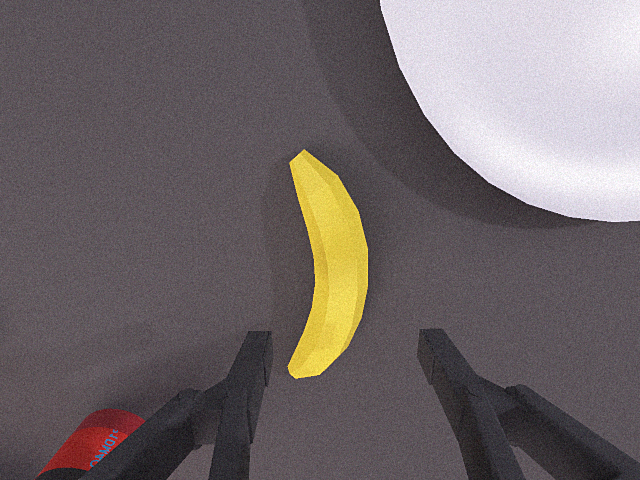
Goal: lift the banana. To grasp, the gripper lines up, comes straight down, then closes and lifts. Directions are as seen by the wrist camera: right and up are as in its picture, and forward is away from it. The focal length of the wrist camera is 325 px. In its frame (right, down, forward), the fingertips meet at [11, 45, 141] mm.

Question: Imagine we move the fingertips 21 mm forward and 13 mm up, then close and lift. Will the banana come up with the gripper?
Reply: No

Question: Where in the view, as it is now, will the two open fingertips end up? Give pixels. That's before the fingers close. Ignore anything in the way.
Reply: [279, 305] and [406, 303]

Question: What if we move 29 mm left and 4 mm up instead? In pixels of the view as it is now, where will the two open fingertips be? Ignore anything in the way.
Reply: [206, 334] and [351, 332]
